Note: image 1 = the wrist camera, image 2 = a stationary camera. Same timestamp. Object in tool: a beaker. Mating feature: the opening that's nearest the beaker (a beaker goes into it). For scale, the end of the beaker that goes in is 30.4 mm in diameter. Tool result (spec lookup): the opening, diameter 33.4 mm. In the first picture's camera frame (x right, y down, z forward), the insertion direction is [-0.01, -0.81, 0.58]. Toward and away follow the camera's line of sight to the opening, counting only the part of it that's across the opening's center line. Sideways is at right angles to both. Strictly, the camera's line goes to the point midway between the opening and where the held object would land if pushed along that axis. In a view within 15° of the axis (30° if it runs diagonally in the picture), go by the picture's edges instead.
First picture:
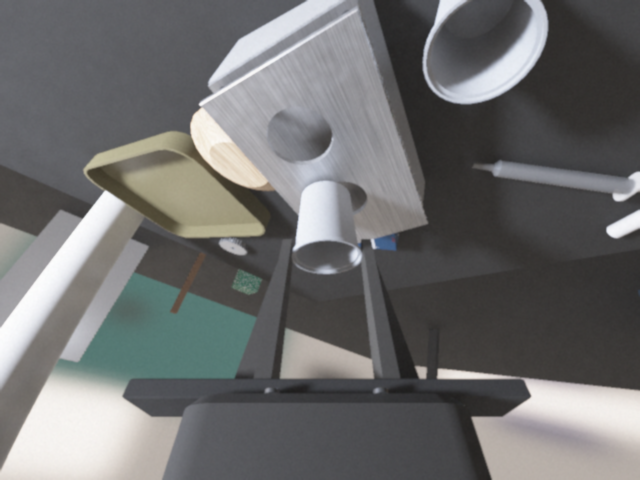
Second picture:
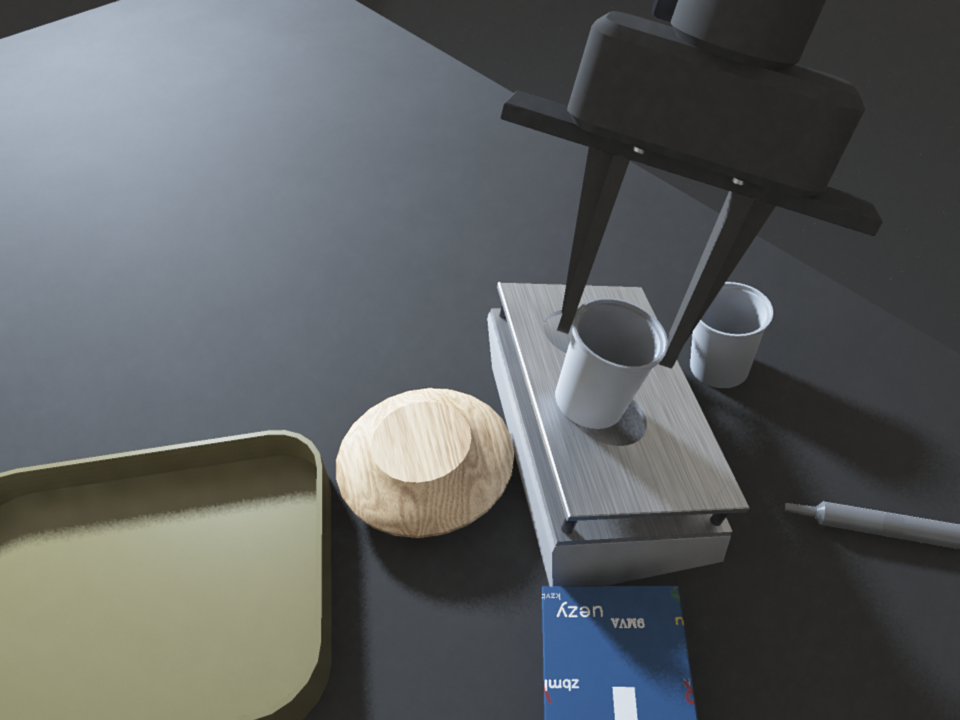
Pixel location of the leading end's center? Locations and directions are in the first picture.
(326, 198)

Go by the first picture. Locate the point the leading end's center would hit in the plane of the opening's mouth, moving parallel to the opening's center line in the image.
(326, 197)

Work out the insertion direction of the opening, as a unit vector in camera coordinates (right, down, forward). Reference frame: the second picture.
[-0.19, 0.70, 0.69]

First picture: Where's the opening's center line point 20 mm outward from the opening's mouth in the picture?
(342, 225)

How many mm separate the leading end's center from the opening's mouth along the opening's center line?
1.0 mm

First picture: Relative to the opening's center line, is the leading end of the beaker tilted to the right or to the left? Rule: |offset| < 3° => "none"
none

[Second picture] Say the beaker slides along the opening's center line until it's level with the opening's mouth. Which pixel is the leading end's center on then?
(588, 402)

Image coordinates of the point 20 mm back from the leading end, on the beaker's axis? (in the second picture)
(603, 370)

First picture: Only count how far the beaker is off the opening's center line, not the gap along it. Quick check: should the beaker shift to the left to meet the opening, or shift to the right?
It should shift to the right.

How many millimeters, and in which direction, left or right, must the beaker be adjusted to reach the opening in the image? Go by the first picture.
9.7 mm, right

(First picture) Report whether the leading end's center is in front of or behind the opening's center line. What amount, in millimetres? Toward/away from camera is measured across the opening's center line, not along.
4.0 mm in front

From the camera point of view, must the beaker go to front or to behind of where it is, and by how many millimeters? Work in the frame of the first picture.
To behind, 4.0 mm

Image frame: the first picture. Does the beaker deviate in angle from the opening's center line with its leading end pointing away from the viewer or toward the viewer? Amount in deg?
3° toward

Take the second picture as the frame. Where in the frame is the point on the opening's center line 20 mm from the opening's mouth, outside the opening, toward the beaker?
(624, 383)

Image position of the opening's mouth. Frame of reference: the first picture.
(341, 201)

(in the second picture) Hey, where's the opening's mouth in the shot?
(609, 415)

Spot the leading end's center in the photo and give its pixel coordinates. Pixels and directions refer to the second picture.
(589, 400)

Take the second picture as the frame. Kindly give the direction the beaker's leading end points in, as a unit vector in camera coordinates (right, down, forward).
[-0.18, 0.66, 0.72]

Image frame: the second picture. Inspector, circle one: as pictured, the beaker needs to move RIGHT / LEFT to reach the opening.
Right

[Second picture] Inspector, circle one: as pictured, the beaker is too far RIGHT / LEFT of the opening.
Left
